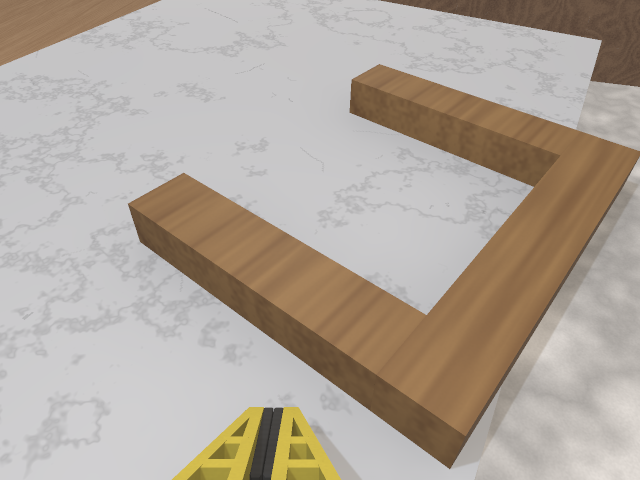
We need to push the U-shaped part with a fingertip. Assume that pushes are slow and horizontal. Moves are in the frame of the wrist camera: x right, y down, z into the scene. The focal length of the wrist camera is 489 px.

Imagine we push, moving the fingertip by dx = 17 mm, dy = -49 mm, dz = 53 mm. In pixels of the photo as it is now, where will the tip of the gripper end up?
[332, 234]

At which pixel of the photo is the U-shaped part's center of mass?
[436, 211]

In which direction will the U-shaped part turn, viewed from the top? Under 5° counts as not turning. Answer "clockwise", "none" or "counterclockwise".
clockwise

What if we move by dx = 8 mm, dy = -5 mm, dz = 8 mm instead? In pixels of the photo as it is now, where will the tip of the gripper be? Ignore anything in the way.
[303, 390]
